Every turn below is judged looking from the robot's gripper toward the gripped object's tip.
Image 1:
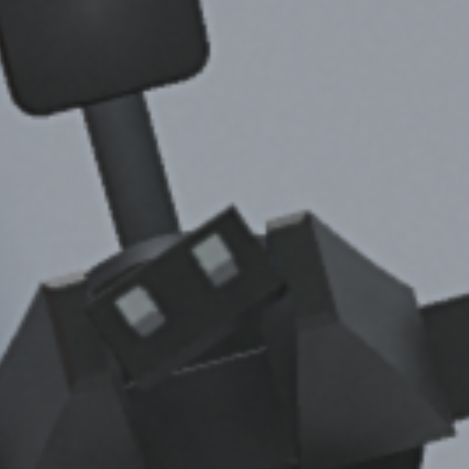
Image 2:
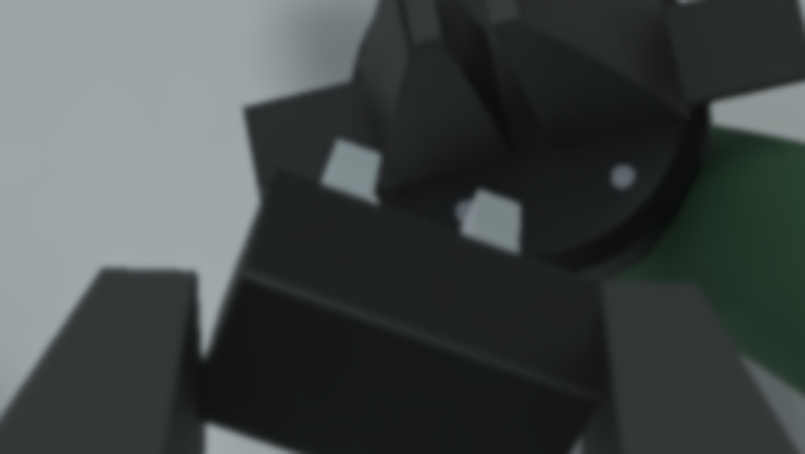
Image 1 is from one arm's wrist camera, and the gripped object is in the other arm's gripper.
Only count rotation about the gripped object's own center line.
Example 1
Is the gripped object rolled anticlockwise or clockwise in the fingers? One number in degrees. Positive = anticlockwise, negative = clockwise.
-19
